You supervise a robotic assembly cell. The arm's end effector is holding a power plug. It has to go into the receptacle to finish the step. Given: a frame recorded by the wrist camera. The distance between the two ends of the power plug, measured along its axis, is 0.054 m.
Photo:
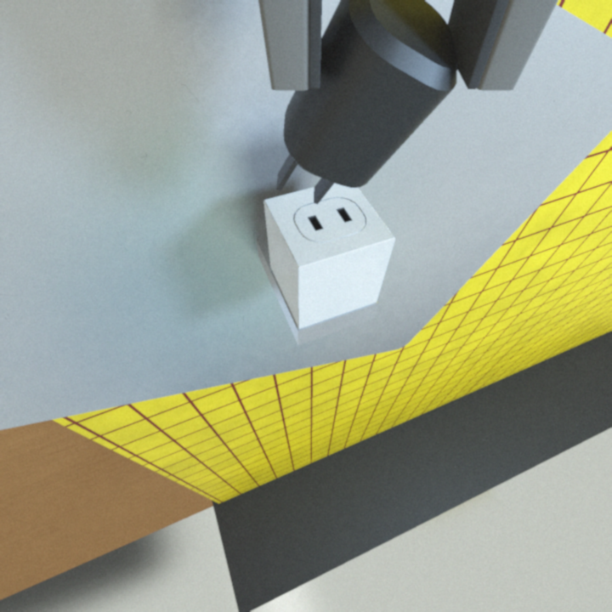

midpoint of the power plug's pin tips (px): (297, 190)
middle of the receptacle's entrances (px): (329, 218)
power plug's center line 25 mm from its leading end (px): (337, 131)
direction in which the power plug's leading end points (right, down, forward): [-0.44, 0.36, 0.82]
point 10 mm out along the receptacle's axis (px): (331, 199)
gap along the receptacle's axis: 27.3 mm
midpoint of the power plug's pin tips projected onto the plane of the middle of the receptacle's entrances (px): (297, 249)
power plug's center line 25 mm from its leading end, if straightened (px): (296, 111)
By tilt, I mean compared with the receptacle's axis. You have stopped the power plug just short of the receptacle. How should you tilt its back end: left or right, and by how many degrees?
Left, 26°
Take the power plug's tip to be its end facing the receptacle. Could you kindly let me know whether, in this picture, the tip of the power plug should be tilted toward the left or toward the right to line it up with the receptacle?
The tip should be tilted toward the right.
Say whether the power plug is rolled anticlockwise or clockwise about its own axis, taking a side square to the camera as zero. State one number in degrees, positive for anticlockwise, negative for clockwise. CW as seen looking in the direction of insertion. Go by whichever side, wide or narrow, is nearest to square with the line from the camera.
23
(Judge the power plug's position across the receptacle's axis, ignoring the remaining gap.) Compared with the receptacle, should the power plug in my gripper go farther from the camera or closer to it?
It should go farther from the camera.
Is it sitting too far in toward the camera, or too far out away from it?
Too far in toward the camera
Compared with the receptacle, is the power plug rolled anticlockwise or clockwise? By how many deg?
22° clockwise
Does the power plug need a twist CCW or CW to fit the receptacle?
It needs a 22° twist CCW.
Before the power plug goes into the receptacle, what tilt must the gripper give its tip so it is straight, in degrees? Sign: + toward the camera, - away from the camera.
+9°
